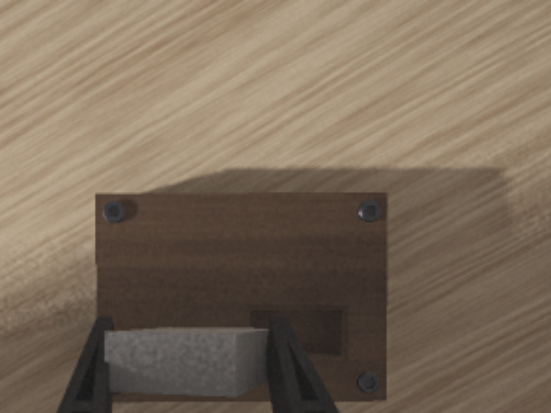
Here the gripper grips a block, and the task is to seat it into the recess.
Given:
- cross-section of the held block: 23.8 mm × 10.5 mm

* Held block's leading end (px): (220,352)
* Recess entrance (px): (296,333)
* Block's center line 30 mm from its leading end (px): (176,361)
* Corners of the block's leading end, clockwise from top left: (169,327), (274,328), (274,377), (168,374)
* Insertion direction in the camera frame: [0.00, -0.04, 1.00]
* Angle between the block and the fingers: 42°
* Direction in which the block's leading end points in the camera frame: [0.35, -0.02, 0.94]
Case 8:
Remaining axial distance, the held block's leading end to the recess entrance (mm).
Hard to tell when looking along the axis: probably 38 to 59 mm. A side view would settle it.
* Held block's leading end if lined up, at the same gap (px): (342,343)
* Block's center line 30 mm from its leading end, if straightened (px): (236,364)
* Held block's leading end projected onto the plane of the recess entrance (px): (205,340)
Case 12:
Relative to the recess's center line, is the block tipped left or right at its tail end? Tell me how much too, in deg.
Left, 20°
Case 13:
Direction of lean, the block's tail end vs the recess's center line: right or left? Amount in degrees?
Left, 20°
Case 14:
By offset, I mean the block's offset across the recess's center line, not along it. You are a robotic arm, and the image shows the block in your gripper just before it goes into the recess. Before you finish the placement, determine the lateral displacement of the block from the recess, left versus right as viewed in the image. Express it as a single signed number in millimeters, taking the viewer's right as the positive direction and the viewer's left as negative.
-26.6 mm
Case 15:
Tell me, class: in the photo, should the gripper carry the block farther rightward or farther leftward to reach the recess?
It should carry it farther rightward.
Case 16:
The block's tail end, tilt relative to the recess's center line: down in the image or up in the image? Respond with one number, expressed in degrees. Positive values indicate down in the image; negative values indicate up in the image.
0
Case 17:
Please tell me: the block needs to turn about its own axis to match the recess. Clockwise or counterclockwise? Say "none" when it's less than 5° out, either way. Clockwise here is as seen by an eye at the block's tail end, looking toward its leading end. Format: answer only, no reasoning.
none
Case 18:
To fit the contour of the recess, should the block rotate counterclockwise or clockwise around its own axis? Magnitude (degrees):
0°
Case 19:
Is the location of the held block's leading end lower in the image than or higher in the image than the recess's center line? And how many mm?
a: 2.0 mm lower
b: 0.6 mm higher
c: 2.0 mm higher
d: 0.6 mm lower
a
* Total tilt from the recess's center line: 20°
